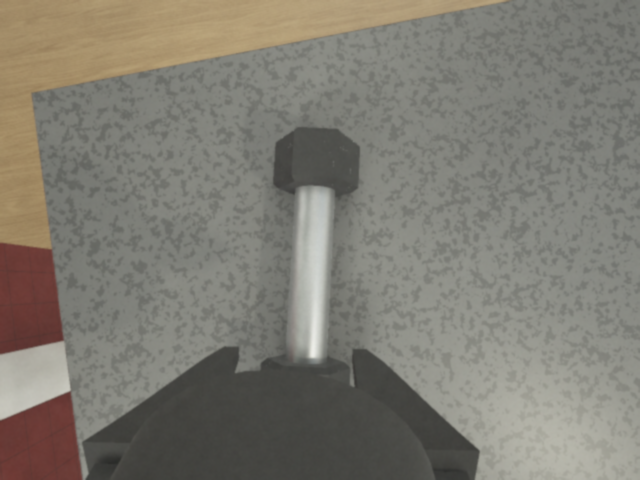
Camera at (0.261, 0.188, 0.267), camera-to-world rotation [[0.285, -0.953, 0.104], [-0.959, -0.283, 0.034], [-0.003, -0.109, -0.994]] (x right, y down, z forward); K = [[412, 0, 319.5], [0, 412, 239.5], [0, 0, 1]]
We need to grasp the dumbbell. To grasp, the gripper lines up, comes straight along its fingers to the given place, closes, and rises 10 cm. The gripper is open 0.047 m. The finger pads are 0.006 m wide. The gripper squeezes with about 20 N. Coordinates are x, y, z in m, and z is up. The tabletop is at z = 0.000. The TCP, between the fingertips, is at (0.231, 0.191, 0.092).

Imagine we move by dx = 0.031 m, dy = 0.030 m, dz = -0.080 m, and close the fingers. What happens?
A finger hits the dumbbell on the way in.

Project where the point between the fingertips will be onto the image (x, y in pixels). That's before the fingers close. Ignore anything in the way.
(271, 267)

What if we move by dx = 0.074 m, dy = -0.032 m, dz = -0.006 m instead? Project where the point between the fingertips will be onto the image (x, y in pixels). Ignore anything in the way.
(414, 208)

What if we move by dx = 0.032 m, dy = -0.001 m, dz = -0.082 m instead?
(320, 281)
